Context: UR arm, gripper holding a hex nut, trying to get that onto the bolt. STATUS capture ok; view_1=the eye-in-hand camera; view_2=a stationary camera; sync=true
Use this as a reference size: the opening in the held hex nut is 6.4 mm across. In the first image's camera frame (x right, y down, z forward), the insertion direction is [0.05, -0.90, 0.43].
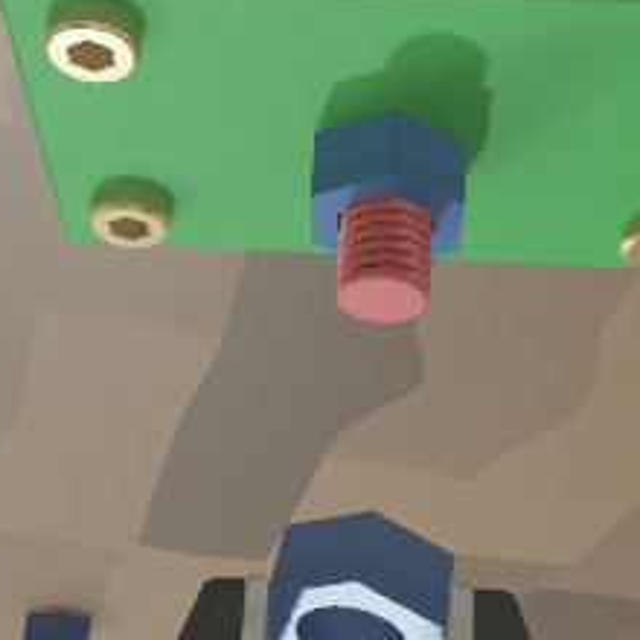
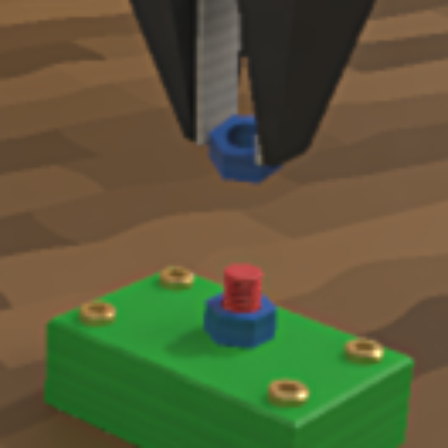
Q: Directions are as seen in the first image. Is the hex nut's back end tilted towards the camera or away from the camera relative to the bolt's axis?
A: towards
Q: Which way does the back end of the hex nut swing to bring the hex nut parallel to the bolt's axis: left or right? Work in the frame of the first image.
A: right
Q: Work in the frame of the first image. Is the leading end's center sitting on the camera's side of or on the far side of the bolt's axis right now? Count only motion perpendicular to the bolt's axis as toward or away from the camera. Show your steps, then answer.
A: The first image: leading end at (368, 565), bolt at (382, 301)
The second image: leading end at (246, 163), bolt at (243, 271)
Let g be the gap along the axis, d the offset away from the first image's camera, and s the offset to the right in the first image
s ≈ 0.0 mm
In the first image it looks 15.0 mm out along the axis: 0.87 g + 0.49 d = 15.0
In the second image it looks -0.7 mm across the axis (right is positive): 0.59 d - 0.8 s = -0.7
Solving: g = 17.9 mm, d = -1.2 mm
Answer: camera's side
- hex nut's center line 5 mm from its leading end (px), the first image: (351, 638)
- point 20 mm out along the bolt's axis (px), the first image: (366, 608)
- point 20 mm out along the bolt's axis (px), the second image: (252, 147)
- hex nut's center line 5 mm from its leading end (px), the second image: (247, 136)
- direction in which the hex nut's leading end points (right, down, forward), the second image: [0.02, 0.80, 0.60]
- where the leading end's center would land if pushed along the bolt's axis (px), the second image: (238, 273)
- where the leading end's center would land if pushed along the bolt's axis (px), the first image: (382, 292)
